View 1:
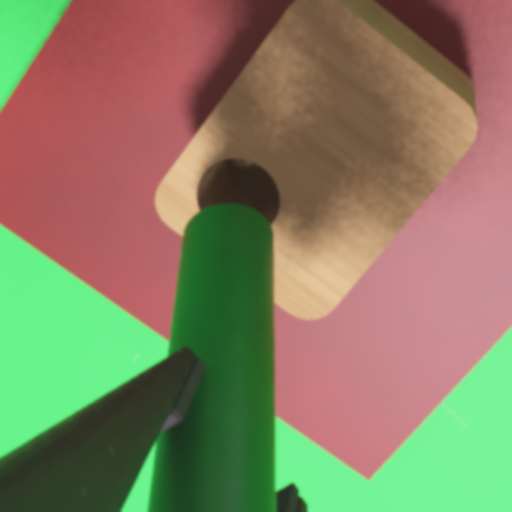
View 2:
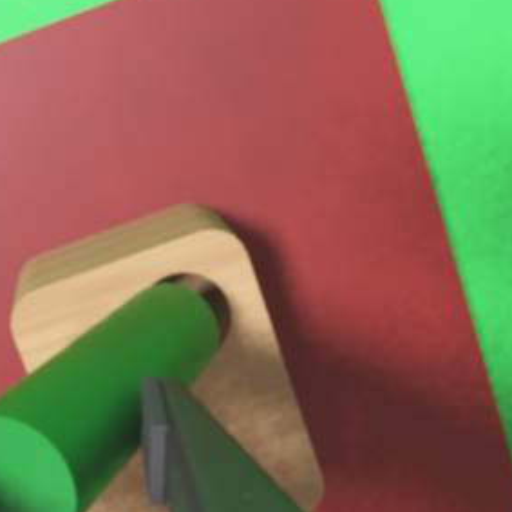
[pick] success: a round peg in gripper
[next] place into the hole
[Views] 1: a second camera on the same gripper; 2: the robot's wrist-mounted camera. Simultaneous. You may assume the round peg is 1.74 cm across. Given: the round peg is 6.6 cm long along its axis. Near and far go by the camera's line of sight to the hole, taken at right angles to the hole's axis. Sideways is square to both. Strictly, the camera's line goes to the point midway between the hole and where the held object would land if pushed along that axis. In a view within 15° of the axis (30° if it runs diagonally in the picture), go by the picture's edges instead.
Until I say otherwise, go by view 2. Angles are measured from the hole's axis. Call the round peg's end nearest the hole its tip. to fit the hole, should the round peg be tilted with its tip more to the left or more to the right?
left
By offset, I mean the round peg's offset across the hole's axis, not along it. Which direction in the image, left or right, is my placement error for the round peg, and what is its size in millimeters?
Left, 3.3 mm
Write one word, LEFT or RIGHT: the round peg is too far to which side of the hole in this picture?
LEFT
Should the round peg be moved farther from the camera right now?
Yes
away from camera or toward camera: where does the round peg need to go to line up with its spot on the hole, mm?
away from camera, 2.5 mm
